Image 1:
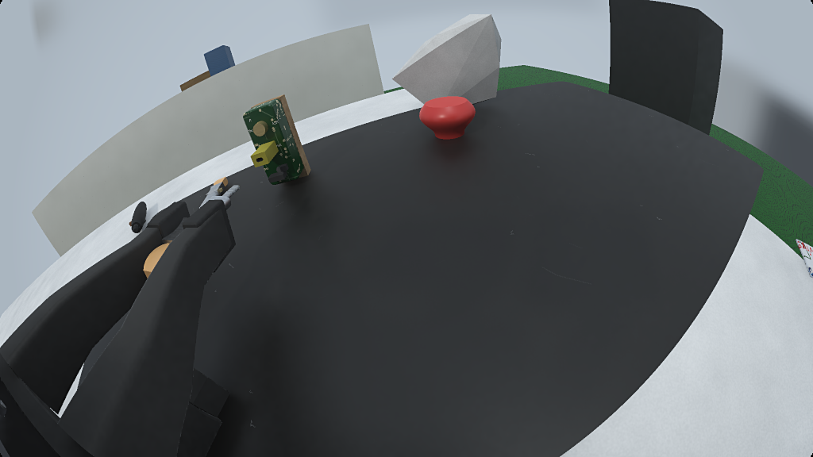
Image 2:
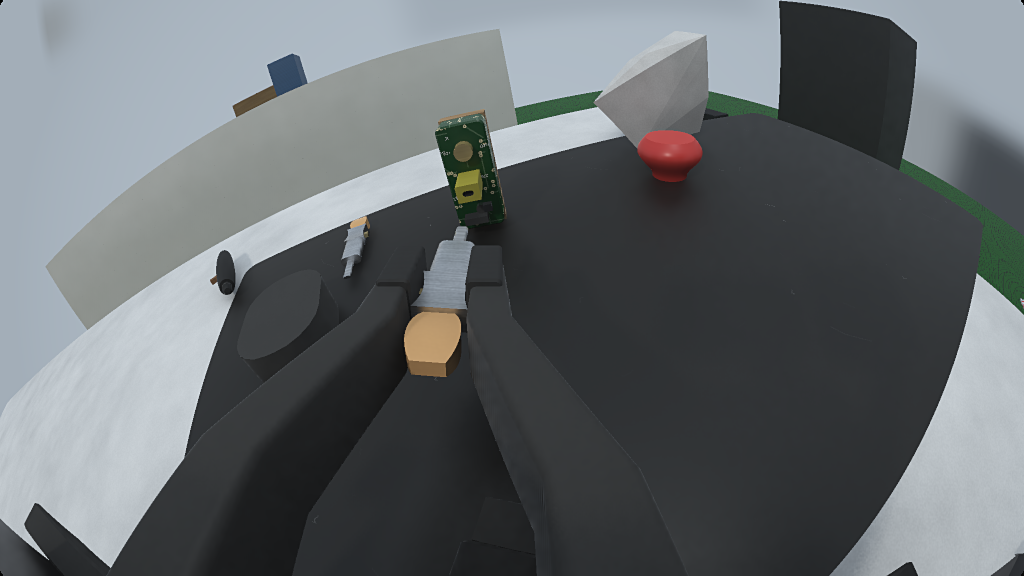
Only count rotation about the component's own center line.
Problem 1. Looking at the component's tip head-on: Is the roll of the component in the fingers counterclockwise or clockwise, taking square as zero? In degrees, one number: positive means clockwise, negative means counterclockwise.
-3
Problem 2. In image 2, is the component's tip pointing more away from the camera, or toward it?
Away
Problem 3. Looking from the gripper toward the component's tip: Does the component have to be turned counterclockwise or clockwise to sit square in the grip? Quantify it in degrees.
3° counterclockwise
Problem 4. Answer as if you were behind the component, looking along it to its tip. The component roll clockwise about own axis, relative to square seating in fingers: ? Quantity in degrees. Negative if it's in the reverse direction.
3
